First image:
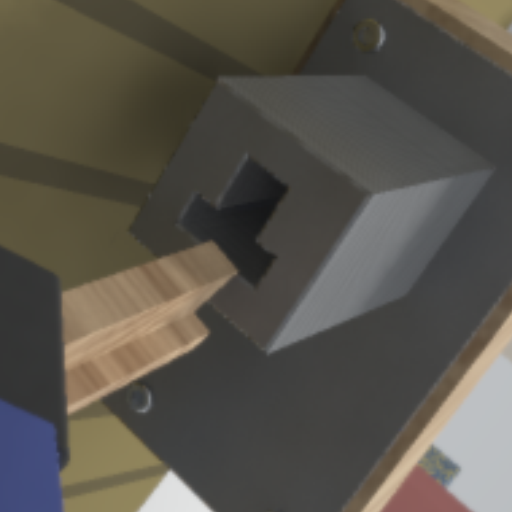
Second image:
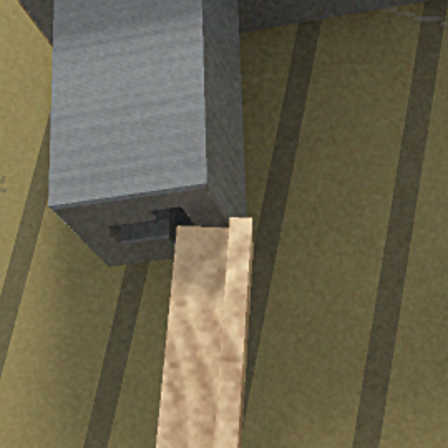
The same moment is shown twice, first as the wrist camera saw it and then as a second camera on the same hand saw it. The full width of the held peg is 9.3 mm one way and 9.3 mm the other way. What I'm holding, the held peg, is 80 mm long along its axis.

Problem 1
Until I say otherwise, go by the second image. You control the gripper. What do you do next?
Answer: Tilt the held peg's tail end 5.6° right and 4.8° to the far side, pivoting on its leading end. Twist it 12.9° counterclockwise, as seen from its tail end. Move the held peg 7.9 mm left and 2.9 mm to the far side. Then slide it straight in.
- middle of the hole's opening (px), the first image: (240, 214)
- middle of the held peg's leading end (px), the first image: (193, 284)
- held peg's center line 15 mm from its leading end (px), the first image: (131, 310)
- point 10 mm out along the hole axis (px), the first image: (191, 224)
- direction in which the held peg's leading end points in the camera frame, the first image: [0.48, -0.03, 0.88]
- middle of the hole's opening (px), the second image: (153, 230)
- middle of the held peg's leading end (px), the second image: (215, 235)
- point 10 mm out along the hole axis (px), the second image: (153, 303)
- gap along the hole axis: 2.1 mm
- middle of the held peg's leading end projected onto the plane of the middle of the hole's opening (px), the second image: (214, 219)
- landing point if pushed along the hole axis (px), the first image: (204, 281)

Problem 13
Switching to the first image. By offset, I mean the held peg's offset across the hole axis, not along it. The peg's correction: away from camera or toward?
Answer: Toward the camera.

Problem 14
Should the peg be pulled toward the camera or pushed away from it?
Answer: pulled
